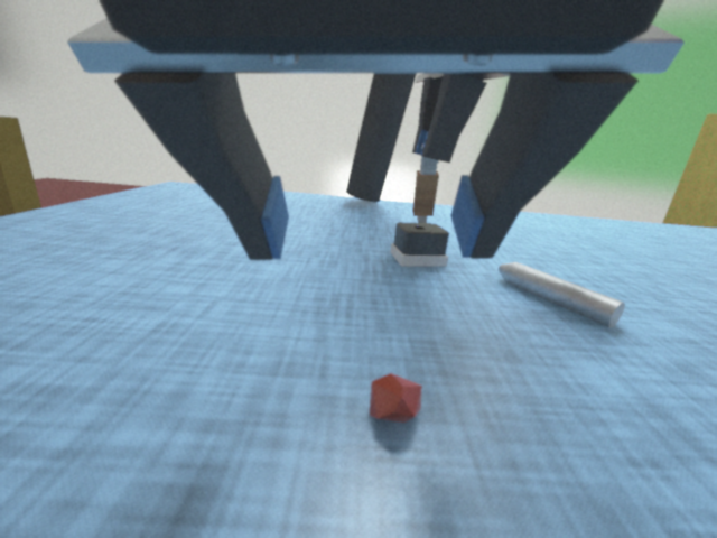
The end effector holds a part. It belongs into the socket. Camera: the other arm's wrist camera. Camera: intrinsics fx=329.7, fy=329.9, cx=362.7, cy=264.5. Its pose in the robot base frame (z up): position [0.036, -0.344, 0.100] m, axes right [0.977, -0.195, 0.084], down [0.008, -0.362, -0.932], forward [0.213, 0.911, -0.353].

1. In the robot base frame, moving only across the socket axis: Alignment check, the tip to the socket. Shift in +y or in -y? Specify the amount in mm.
Hard to tell from this view: somewhere between 6.0 mm -y and 4.0 mm +y. A closer look or another angle would help.
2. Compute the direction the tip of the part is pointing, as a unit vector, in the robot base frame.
[0.13, 0.27, -0.95]
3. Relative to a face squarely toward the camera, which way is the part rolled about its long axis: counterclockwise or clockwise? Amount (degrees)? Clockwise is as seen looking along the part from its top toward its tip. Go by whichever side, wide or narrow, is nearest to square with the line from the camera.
Hard to tell from this view: somewhere between 12° clockwise and 48° counterclockwise. I'd look again from closer, or from another side.
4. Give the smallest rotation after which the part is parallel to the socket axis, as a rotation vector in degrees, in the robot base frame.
[-16, 8, 0]
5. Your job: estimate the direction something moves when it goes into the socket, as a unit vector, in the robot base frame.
[0.00, 0.00, -1.00]
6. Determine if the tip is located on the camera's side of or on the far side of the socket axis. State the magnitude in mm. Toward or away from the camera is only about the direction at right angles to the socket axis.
Unclear from this view: somewhere between 3.0 mm to the camera's side and 16.0 mm to the far side. A closer look or another angle would help.
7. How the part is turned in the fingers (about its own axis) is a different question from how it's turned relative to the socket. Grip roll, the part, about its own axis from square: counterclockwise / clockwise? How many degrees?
Can't tell exactly from this view: probably between 46° clockwise and 14° counterclockwise. I'd look again from closer, or from another side.
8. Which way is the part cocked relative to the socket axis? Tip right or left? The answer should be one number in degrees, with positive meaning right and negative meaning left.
1
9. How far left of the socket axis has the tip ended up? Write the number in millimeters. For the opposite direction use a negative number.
-0.7
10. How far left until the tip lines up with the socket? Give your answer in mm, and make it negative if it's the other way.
0.7
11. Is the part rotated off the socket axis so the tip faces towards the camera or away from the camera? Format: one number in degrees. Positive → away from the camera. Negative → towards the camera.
18
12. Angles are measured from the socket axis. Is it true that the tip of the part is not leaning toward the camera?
Yes
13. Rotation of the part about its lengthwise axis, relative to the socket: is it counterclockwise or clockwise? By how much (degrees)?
Can't tell exactly from this view: somewhere between 58° clockwise and 2° counterclockwise. I'd look again from closer, or from another side.
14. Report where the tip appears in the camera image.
x=421, y=221
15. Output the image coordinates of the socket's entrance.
x=419, y=227
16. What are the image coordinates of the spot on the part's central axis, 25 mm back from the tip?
x=424, y=195
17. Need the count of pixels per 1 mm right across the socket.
1.1
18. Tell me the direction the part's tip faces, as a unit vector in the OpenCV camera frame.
[0.00, 0.79, 0.61]
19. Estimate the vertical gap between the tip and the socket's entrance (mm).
5.5
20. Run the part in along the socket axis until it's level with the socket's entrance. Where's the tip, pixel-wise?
x=420, y=227
